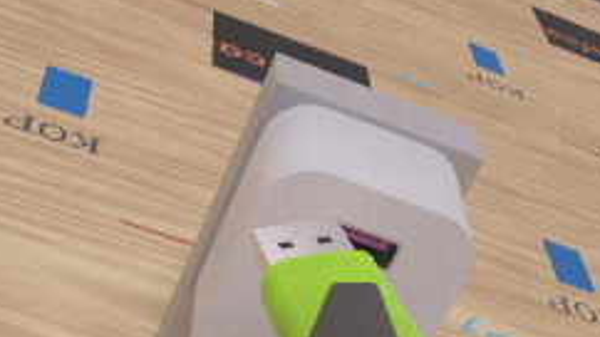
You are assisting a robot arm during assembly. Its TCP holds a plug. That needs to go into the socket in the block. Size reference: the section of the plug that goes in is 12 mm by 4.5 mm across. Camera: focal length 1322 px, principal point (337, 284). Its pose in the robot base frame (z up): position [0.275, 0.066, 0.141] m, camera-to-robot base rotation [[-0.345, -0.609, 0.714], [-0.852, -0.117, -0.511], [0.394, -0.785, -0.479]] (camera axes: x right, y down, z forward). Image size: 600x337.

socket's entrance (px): (357, 245)
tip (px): (294, 236)
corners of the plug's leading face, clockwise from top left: (251, 228), (335, 217), (335, 245), (252, 256)
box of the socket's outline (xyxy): [315, 219, 399, 270]
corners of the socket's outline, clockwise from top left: (327, 219), (399, 245), (386, 270), (315, 245)
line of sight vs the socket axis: 31°
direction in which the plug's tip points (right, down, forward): [-0.28, -0.51, 0.81]
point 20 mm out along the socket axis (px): (364, 315)
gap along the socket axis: 2.18 cm
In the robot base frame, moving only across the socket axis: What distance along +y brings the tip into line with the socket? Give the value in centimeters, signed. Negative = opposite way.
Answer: -1.39
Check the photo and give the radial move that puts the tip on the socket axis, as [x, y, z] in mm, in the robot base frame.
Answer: [-5.0, -13.9, -9.3]
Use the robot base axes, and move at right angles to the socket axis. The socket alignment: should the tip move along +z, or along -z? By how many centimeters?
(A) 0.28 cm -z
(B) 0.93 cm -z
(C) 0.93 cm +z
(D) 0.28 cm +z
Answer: B
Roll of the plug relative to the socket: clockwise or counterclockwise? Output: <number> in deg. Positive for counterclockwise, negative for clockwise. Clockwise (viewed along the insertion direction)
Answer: +23
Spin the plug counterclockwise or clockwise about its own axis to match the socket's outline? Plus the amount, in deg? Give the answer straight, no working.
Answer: clockwise, 23°
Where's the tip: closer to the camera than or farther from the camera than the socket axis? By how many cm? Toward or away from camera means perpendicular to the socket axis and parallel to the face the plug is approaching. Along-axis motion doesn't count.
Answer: closer, 1.48 cm
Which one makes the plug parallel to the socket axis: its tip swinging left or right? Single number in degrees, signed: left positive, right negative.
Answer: -14
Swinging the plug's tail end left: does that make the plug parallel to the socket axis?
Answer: yes
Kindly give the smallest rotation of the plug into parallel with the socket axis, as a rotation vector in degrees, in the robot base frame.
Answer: [-2, -6, -13]
